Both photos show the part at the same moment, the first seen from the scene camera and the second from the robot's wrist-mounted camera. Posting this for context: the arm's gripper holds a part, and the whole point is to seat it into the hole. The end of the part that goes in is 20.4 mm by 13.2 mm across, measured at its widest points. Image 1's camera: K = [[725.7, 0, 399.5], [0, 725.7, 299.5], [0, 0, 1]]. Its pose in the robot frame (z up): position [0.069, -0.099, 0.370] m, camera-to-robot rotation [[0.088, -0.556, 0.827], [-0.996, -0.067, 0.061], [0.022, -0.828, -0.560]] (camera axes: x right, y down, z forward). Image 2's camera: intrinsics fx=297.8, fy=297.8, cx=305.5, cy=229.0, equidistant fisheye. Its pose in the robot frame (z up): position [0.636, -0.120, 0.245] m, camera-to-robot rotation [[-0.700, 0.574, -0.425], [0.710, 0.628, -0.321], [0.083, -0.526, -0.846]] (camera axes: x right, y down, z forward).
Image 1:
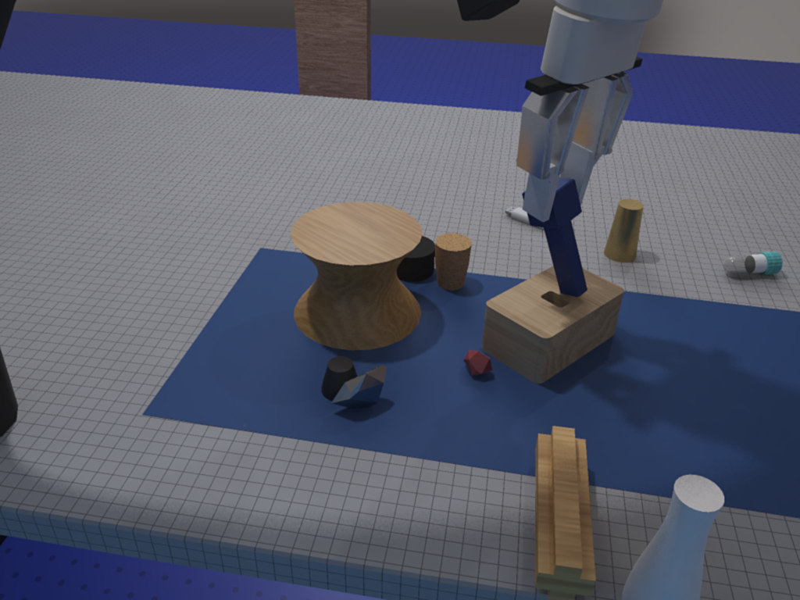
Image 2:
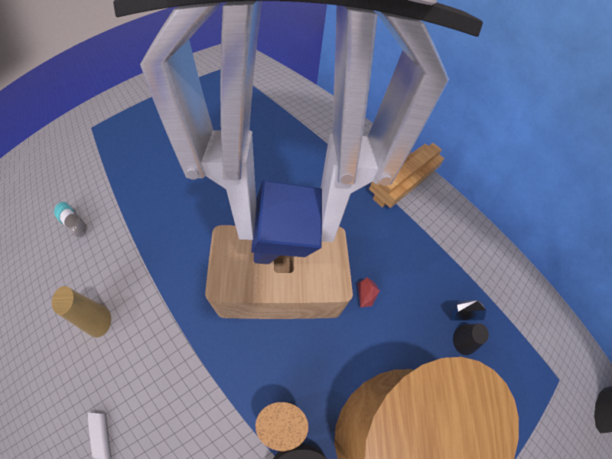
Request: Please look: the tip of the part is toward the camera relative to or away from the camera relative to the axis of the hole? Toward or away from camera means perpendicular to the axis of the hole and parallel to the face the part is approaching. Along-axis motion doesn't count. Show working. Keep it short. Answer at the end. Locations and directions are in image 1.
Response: Image 1: leading end at (573, 291), hole at (555, 299)
Image 2: leading end at (262, 250), hole at (283, 259)
Let g be the gap along the axis, d the offset away from image 1's camera, and s the offset to the right in image 1
s ≈ 13.0 mm
In image 1 it looks 8.9 mm out along the axis: 0.84 g + 0.54 d - 0.01 s = 8.9
In image 2 it looks -15.9 mm across the axis (right is positive): -0.82 d - 0.57 s = -15.9
Solving: g = 4.1 mm, d = 10.4 mm
So: Away

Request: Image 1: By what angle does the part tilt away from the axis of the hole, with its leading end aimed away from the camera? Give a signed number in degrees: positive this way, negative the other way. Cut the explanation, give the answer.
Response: 0

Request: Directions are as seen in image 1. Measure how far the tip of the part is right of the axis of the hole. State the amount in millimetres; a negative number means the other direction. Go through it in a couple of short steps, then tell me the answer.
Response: Leading end at (573, 291), hole at (555, 299)
Gap along the axis ≈ 4.1 mm
Pushed straight in, it lands at (572, 295)
Its miss has a component of 16.4 px right
Scale that way ≈ 1.26 px/mm
Offset = 16.4 / 1.26 = 13.0 mm
So: 13.0

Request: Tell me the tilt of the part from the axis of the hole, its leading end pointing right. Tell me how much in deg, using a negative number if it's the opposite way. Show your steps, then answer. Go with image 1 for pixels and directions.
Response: Leading end at (573, 291)
50 mm back along its center line: (560, 237)
If it were straight, that would be at (583, 237)
The difference has a component of 22.9 px left
At about 1.31 px/mm, that's 22.9 / 1.31 = 17.5 mm
Its rear end leans asin(17.5 / 50) = 20° that way, so its leading end points right
So: 20
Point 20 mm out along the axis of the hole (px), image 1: (559, 278)
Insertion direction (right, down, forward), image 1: [-0.02, 0.83, 0.56]
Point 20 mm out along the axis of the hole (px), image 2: (284, 246)
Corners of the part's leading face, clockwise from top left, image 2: (255, 236), (272, 237), (270, 264), (253, 263)
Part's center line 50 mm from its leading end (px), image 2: (274, 235)
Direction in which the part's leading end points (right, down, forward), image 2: [-0.27, 0.24, 0.93]
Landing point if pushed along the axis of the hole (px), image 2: (263, 252)
